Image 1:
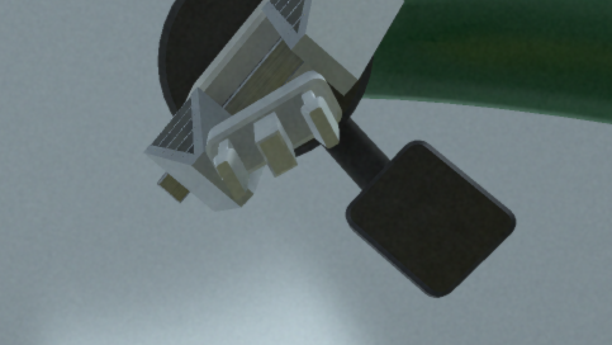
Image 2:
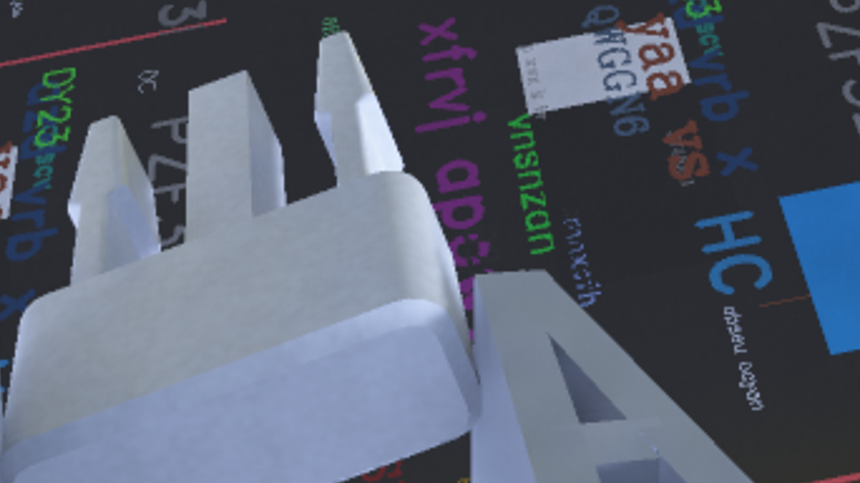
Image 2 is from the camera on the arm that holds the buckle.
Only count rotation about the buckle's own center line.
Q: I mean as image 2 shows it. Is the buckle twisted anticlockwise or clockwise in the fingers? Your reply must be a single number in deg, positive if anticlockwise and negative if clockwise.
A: 19
